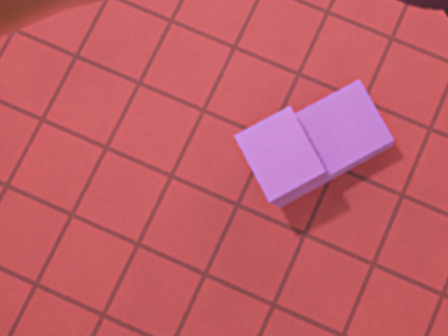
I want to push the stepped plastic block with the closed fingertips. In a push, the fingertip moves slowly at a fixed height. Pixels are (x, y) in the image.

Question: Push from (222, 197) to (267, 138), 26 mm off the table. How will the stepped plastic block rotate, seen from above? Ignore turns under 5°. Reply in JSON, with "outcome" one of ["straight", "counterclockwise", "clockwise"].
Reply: {"outcome": "clockwise"}
